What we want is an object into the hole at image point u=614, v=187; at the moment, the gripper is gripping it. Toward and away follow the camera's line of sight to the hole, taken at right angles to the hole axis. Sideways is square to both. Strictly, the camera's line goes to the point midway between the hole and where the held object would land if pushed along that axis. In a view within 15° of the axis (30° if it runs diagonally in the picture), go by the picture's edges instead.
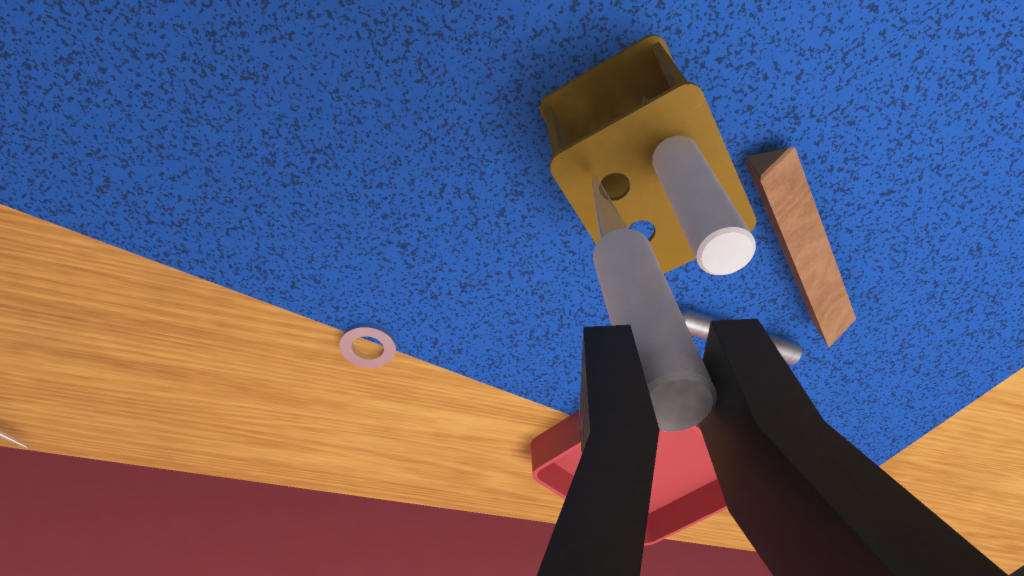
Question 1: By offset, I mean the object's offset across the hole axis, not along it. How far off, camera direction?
8.8 mm too close to the camera.
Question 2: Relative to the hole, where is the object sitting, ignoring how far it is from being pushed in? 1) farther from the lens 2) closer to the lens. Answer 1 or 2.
2
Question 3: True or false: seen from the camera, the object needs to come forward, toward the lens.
False
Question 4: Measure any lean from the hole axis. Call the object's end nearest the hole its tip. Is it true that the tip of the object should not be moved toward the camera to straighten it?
No
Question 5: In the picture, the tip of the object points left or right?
left
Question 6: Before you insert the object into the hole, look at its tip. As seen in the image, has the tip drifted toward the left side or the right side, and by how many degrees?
The left side, 2 degrees
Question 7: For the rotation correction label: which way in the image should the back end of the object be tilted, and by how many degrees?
Left, 2°
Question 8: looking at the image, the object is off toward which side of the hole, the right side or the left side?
the left side
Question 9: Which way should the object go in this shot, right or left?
It should go right.
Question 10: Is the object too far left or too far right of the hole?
left
